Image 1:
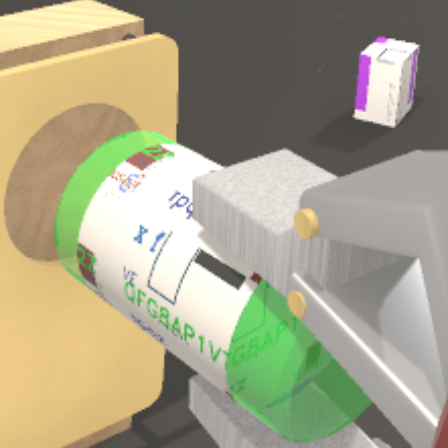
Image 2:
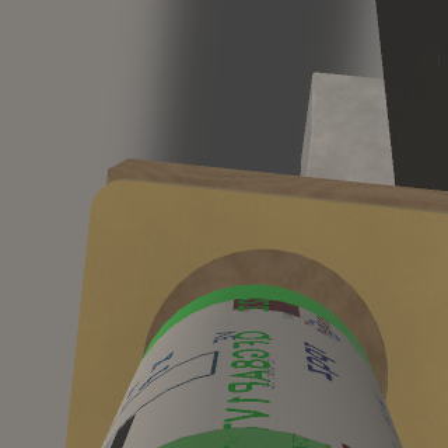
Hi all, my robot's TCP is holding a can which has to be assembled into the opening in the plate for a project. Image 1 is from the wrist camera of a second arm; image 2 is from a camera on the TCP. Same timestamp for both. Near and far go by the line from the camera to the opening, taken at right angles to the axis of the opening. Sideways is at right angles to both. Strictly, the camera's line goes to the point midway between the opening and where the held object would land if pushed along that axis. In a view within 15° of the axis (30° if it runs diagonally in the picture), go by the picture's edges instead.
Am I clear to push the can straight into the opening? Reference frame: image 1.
Yes. It's lined up and straight, so push it straight in.
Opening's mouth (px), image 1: (79, 187)
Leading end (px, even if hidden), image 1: (118, 206)
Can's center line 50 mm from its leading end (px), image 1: (263, 298)
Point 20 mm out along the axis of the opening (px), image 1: (127, 217)
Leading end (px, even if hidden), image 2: (255, 406)
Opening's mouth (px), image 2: (264, 373)
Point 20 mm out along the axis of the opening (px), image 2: (264, 415)
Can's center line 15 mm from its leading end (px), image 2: (254, 444)
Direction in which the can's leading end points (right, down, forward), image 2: [0.04, 0.05, 1.00]
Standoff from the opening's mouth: 16 mm
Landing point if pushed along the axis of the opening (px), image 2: (256, 372)
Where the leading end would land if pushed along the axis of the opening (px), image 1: (79, 182)
